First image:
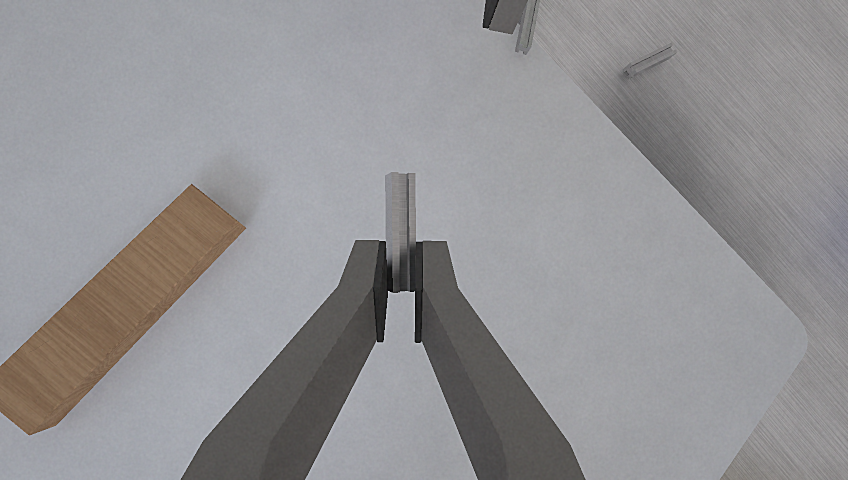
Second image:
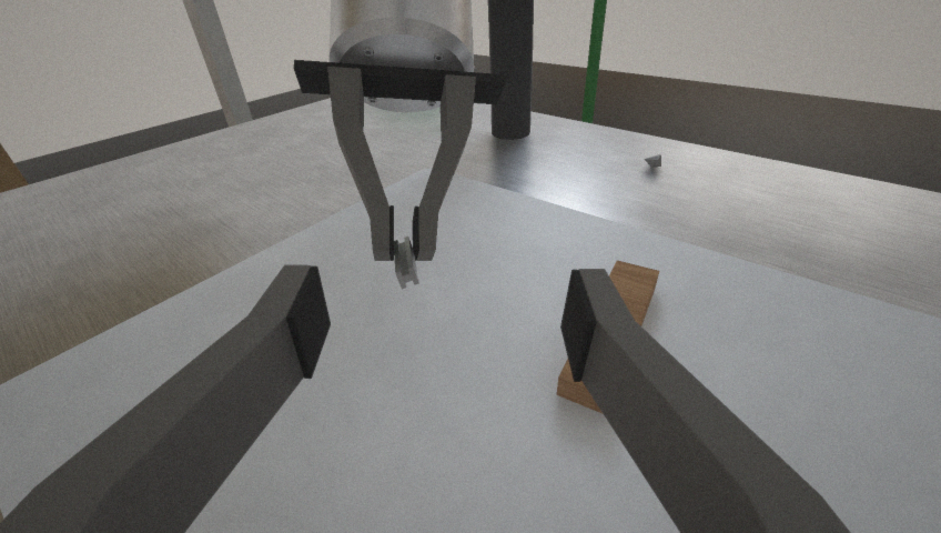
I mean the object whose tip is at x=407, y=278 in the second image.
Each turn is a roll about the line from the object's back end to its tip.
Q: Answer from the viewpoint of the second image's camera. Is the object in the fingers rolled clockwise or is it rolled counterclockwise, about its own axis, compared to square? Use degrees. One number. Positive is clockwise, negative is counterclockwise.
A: -20

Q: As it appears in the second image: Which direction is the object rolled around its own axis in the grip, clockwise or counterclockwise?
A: counterclockwise

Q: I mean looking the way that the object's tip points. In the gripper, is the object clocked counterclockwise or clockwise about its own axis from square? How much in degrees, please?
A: clockwise, 20 degrees

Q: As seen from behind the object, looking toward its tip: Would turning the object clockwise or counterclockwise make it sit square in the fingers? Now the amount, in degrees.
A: counterclockwise, 20 degrees
